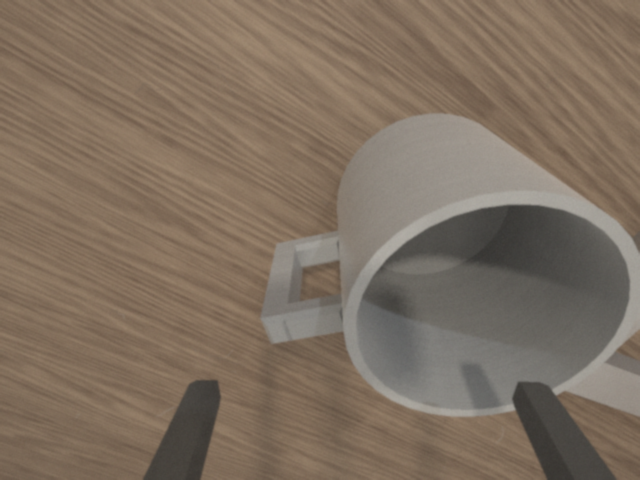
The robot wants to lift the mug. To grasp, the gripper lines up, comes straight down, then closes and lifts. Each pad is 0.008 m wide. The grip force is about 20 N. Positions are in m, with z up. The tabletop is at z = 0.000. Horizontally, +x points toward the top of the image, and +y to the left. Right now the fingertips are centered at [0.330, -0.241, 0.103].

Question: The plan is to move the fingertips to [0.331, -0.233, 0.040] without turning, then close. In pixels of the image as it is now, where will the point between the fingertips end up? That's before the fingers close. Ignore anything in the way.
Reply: [331, 254]

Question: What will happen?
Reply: It's held firmly, and lifts cleanly.

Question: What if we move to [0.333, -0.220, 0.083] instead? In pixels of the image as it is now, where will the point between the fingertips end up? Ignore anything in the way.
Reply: [290, 326]

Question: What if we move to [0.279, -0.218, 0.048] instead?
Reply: [295, 364]

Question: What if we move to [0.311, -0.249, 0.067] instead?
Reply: [377, 344]

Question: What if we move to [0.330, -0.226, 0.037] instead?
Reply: [312, 252]

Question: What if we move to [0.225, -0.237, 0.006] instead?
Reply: [334, 373]

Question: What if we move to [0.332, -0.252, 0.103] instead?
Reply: [410, 386]

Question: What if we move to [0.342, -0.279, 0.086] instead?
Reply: [503, 312]
